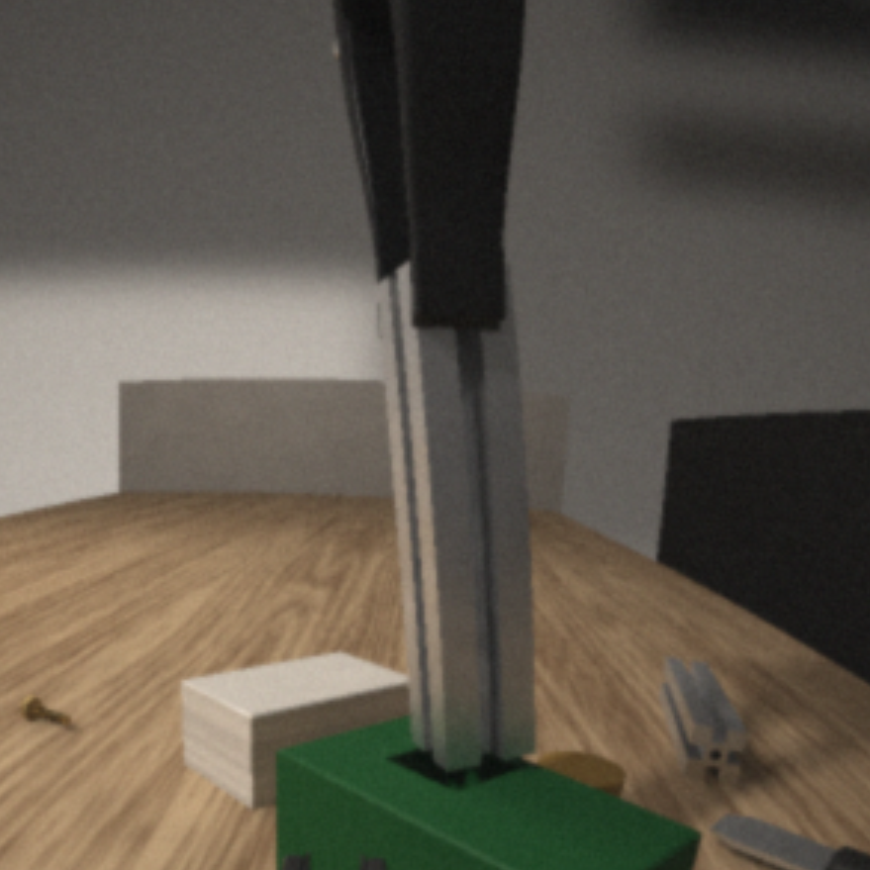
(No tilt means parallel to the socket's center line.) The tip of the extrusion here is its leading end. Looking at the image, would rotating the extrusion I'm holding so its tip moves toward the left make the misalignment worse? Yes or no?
No

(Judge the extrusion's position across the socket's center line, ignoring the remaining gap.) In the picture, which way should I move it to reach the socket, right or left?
left

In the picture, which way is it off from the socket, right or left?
right

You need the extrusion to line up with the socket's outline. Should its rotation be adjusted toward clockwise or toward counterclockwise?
It should be adjusted toward counterclockwise.

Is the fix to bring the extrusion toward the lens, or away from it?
Toward the lens, 4.6 mm.

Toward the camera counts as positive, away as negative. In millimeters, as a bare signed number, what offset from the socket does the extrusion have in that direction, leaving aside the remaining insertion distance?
-4.6

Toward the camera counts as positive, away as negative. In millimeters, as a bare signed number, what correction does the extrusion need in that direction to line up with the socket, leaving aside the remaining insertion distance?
4.6
